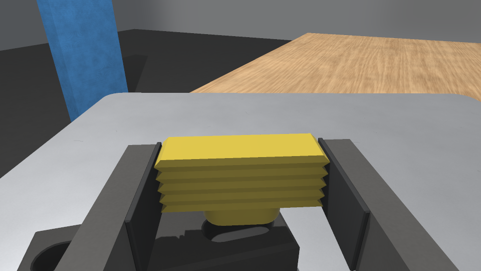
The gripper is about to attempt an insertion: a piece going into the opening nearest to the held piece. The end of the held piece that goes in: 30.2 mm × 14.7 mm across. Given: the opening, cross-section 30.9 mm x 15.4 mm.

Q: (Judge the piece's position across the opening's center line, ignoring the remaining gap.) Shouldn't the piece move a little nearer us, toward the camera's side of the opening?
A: No
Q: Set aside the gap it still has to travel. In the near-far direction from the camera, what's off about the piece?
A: It's too near the camera.
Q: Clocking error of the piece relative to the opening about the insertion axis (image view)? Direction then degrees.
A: CW 11 deg
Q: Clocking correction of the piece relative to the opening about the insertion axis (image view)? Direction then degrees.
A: CCW 11 deg
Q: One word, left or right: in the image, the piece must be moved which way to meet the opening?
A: left
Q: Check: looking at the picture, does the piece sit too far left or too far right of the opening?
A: Too far right
